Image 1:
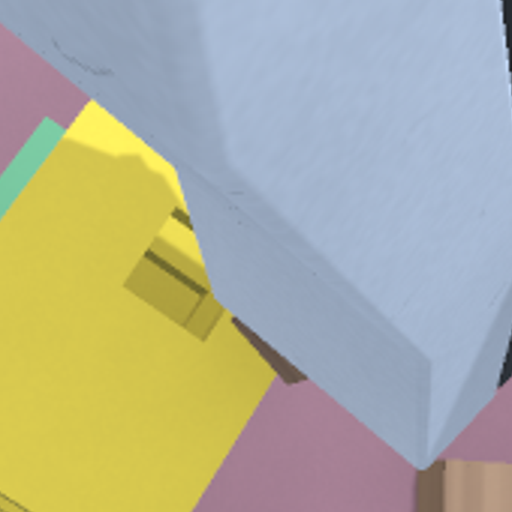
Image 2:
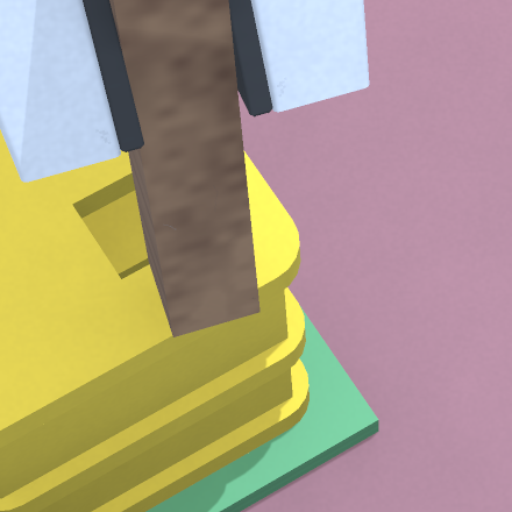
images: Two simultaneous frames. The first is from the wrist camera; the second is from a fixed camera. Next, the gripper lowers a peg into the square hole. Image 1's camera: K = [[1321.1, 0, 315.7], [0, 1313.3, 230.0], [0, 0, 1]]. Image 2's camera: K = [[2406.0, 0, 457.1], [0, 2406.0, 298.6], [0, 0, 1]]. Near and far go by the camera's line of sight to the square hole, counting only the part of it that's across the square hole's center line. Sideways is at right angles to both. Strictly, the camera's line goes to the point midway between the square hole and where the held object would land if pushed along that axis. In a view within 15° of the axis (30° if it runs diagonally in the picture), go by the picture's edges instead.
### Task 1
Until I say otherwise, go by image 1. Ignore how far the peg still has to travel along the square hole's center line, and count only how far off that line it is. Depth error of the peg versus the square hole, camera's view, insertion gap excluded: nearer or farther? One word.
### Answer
farther
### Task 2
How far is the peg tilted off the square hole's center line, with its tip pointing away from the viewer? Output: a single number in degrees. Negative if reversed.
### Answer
0
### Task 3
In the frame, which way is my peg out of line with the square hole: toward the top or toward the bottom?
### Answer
bottom
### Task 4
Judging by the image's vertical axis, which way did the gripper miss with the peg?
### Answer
Down
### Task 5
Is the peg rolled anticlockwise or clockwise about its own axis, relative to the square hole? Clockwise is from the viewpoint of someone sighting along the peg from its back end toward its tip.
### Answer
clockwise
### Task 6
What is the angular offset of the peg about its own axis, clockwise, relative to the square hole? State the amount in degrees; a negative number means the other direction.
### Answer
14
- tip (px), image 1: [288, 324]
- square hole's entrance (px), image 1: [190, 274]
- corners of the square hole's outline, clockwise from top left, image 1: [176, 206], [255, 263], [204, 342], [121, 285]
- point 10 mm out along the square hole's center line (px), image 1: [213, 258]
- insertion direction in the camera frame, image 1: [-0.34, 0.20, 0.92]
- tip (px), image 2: [204, 286]
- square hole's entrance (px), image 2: [140, 218]
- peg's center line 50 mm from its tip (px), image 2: [168, 40]
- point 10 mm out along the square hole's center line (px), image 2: [132, 174]
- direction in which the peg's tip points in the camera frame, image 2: [-0.03, 0.45, 0.89]
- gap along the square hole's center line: 2.1 mm
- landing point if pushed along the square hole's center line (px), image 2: [205, 295]
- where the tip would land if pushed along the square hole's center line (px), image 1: [282, 326]
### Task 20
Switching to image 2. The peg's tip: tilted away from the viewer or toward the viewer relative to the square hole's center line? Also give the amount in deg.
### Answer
0°
